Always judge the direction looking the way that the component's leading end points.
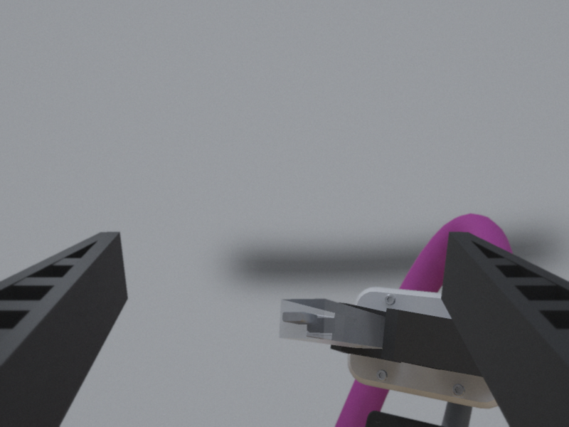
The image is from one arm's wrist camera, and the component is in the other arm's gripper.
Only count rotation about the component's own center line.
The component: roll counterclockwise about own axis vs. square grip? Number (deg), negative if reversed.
-6.7
